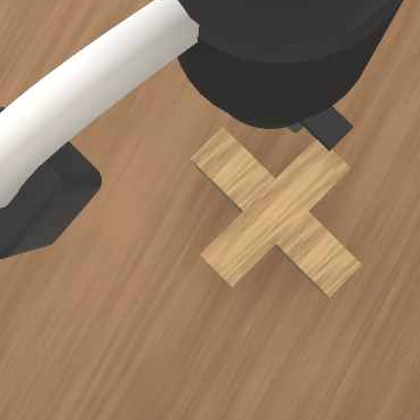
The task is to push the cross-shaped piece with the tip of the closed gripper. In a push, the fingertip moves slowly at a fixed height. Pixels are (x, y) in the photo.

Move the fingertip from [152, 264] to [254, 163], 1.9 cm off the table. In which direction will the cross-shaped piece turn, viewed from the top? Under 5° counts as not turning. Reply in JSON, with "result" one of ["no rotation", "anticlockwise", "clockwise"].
{"result": "clockwise"}
